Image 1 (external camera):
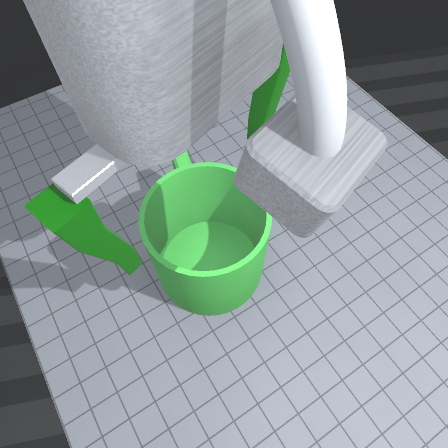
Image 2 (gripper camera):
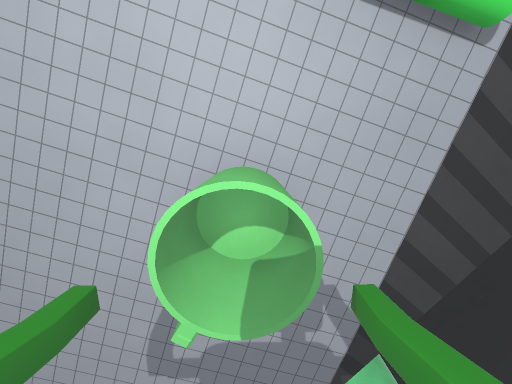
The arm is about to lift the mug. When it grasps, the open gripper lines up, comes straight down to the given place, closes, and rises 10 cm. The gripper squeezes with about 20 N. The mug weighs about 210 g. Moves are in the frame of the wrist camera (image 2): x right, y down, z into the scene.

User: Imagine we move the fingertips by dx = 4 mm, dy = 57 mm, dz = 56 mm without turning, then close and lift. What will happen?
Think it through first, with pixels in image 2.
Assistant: Open fingertips: [165, 337] and [319, 335]
Their height above the table: 47 mm
Way in: clear.
Between the pads: nothing. They close 5 mm to the side of it.
Answer: The fingers miss it, and close on air.
